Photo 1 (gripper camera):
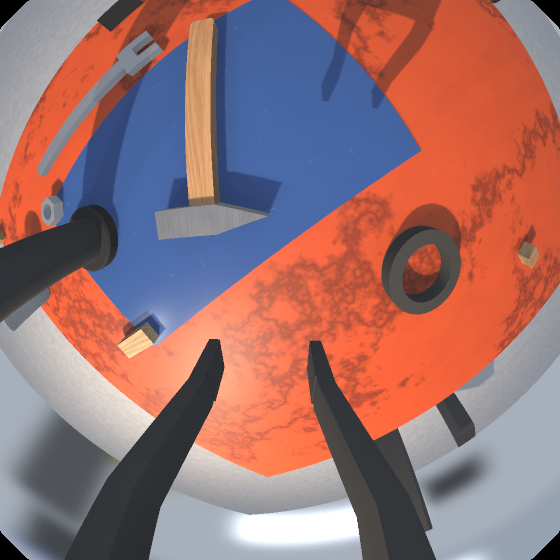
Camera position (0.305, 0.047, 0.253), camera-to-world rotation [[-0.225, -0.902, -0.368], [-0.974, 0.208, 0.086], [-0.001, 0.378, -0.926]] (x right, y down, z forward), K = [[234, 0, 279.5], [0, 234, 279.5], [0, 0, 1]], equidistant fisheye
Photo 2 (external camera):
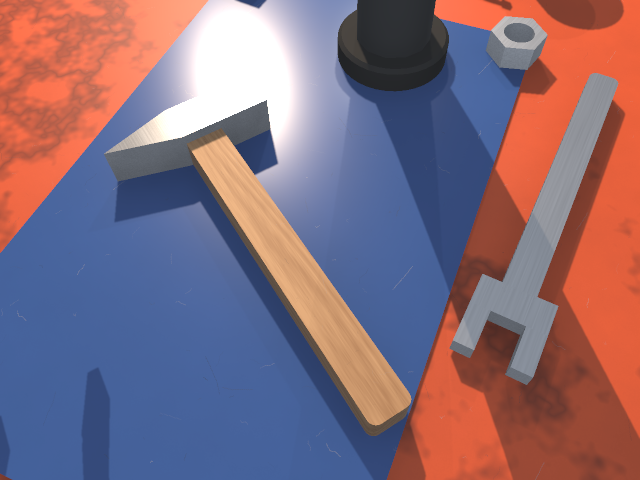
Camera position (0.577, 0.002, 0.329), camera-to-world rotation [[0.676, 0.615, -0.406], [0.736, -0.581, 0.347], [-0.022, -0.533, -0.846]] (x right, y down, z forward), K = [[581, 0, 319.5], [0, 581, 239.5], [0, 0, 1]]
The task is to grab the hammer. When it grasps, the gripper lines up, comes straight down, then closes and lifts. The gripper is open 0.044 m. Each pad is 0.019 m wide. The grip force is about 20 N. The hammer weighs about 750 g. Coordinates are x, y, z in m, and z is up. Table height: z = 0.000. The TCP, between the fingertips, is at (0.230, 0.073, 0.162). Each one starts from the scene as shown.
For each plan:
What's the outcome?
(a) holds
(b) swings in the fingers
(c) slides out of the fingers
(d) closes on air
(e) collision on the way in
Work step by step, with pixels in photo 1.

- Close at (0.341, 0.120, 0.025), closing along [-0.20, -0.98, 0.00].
Open fingertips: (179, 176) and (221, 171)
Their height above the table: 0.025 m
Way in: clear.
Between the pads: nothing. They close 0.002 m short of it.
Answer: d

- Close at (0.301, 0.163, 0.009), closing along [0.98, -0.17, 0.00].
Open fingertips: (176, 201) and (182, 240)
Their height above the table: 0.009 m
Way in: clear.
The fingers overlap it by 0.021 m from their tips.
Width at the pads: 0.030 m
Once gripped, the pads press on it head-on.
Weight: about 750 g
Center of mass: (200, 205), 0.033 m horizontally from the middle of where it's gripped
The pads can hold that.
Answer: a
